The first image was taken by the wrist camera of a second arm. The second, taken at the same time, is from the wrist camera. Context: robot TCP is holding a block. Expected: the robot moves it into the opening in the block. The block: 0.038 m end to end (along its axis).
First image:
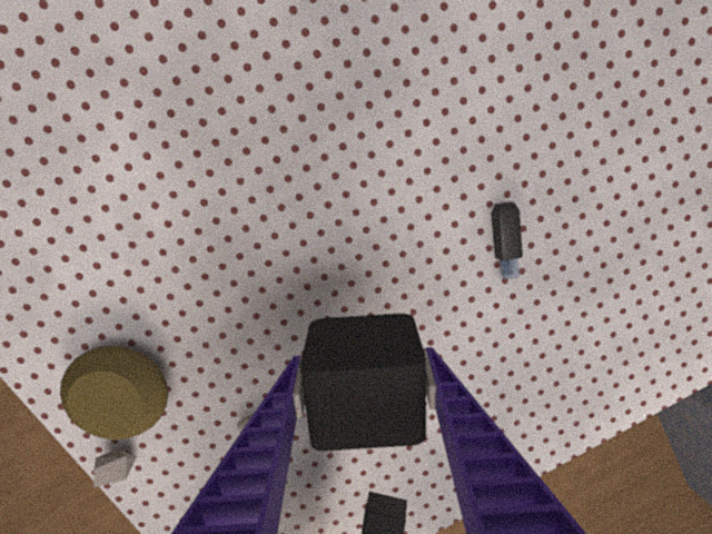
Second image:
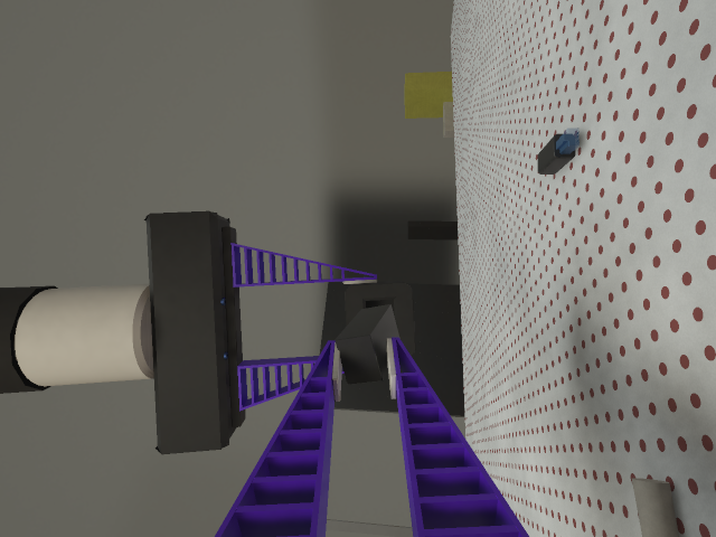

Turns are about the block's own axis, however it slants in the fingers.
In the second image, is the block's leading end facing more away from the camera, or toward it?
Away
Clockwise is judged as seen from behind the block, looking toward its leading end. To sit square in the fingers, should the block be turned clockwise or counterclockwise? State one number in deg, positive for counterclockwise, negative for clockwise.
-12.2
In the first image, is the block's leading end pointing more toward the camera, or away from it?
Toward
